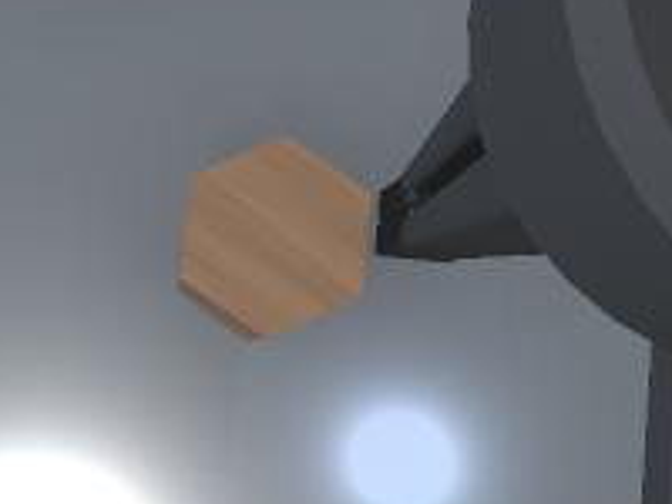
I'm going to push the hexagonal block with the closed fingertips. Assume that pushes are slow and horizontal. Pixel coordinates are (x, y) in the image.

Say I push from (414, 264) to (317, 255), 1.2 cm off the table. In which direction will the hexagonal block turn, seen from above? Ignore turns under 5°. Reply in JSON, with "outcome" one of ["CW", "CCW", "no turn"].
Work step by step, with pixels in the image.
In the image, it goes mostly left.
The center of mass is at (264, 246). Projected to the push's height, it's at (260, 250).
The push's line passes through the center of mass.
Pushing left, through the center of mass, slides it with almost no turn.
Answer: {"outcome": "no turn"}
